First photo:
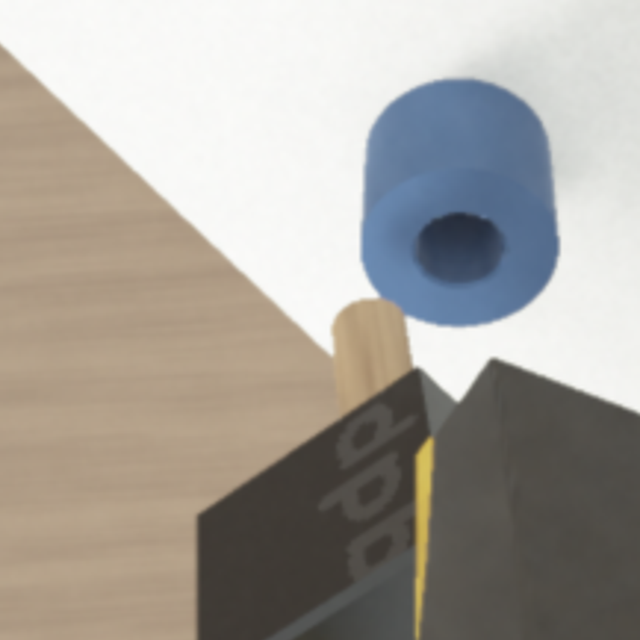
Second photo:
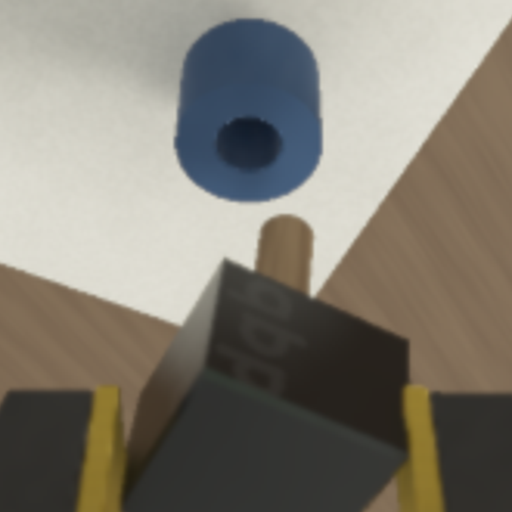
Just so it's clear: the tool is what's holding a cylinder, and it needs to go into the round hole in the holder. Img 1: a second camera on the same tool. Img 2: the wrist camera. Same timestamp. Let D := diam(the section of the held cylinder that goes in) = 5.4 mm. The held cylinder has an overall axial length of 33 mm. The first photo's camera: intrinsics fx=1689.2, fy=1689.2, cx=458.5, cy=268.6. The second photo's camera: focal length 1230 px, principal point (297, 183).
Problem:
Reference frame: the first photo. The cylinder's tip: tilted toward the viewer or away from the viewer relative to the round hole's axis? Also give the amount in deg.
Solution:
away, 2°

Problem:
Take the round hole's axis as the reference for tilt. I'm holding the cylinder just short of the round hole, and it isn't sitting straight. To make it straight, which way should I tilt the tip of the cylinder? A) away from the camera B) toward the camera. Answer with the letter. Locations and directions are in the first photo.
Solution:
B

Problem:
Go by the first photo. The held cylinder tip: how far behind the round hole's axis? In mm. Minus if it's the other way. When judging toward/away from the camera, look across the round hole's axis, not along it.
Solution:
1.1
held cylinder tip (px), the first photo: (368, 324)
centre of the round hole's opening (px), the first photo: (459, 251)
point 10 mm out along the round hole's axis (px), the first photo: (462, 338)
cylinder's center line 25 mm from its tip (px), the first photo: (403, 582)
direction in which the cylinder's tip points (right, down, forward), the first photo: [-0.13, -0.58, 0.80]
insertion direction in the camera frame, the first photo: [-0.01, -0.61, 0.79]
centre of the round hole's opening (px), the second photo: (248, 145)
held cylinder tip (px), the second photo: (286, 234)
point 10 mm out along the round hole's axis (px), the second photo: (247, 208)
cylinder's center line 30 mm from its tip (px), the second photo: (260, 457)
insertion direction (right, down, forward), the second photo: [-0.02, -0.61, 0.79]
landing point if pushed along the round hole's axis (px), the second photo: (286, 188)
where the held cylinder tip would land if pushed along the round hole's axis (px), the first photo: (371, 262)
